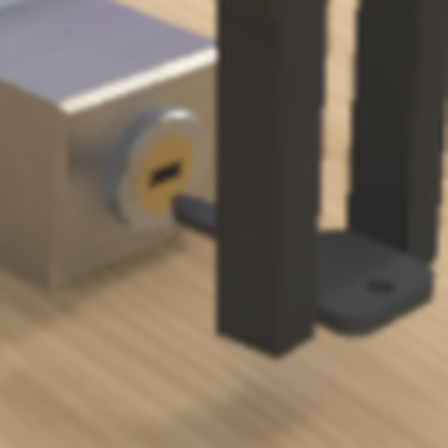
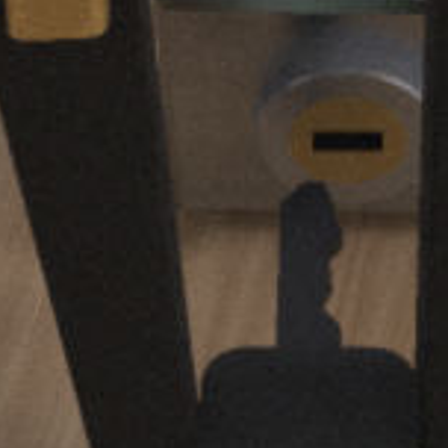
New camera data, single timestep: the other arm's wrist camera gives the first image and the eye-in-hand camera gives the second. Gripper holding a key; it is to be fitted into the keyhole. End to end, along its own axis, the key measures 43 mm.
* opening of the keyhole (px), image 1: (165, 173)
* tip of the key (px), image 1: (174, 201)
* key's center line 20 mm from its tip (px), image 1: (276, 249)
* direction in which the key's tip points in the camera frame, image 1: [-0.71, -0.28, 0.65]
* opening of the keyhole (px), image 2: (347, 141)
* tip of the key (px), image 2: (314, 188)
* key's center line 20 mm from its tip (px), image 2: (310, 338)
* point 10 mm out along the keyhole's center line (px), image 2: (347, 212)
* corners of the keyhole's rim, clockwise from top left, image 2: (312, 130), (383, 131), (382, 152), (312, 151)
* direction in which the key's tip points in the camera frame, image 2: [0.01, -0.84, 0.54]
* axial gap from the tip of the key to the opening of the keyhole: 5 mm
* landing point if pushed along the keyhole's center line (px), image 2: (314, 152)
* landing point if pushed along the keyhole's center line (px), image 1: (149, 190)

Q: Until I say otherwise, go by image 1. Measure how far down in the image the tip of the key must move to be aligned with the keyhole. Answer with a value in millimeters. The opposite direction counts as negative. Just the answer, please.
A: -3

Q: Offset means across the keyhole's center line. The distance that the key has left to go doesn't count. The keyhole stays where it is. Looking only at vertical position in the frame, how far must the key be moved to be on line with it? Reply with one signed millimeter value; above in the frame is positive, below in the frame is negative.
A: +3 mm

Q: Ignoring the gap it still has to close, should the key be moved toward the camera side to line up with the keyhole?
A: No

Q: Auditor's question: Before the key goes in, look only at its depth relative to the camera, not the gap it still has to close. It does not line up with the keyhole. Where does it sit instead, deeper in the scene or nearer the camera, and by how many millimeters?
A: Nearer the camera, 2 mm
